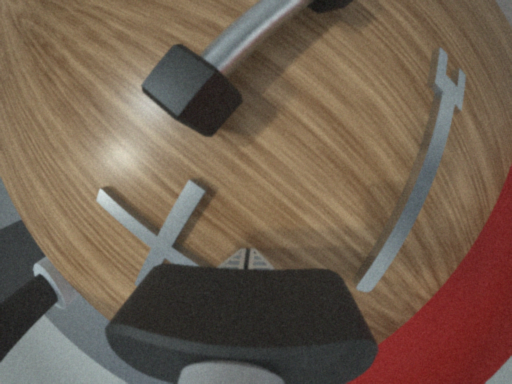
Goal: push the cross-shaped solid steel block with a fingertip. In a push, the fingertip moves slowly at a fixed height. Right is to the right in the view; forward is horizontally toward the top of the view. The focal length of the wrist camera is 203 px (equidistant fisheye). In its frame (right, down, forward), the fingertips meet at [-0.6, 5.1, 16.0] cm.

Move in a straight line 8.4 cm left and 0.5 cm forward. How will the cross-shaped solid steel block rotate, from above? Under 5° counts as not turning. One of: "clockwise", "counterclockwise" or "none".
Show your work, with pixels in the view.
The push goes from [248, 254] to [154, 243].
In the view, it goes mostly left.
The center of mass is at [163, 244].
The push's line passes through the center of mass.
Pushing left, through the center of mass, slides it with almost no turn.
Answer: none
